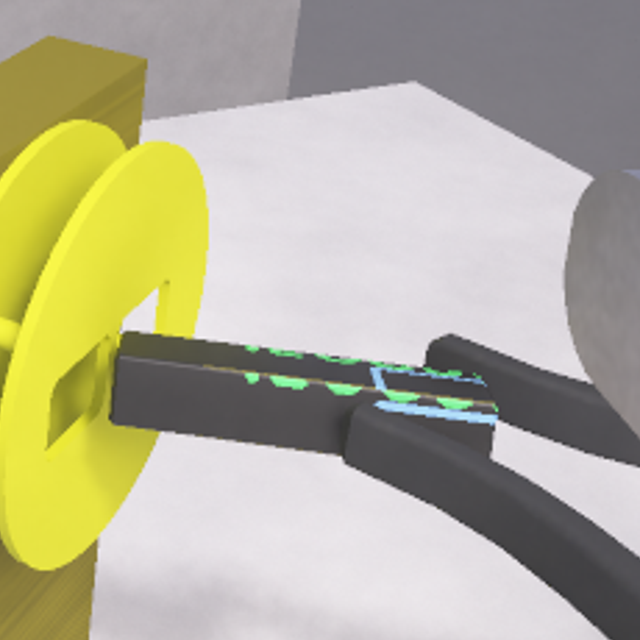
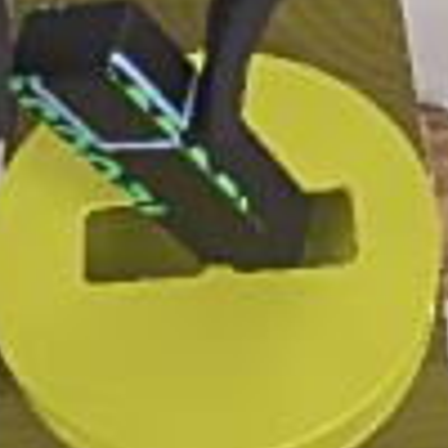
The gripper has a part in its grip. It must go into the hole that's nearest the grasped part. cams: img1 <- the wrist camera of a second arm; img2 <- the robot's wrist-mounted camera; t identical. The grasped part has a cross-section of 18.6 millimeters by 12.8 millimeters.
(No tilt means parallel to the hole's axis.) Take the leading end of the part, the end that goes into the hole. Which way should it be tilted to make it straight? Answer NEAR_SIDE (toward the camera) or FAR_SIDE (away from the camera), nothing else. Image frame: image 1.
FAR_SIDE

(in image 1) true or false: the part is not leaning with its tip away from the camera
true

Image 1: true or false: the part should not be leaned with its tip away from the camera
false

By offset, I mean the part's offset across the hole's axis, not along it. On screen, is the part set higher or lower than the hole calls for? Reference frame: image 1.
higher

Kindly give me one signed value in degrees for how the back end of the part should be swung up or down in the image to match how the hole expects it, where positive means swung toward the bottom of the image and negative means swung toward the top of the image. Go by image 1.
+12°

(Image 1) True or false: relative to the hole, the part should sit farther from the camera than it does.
False
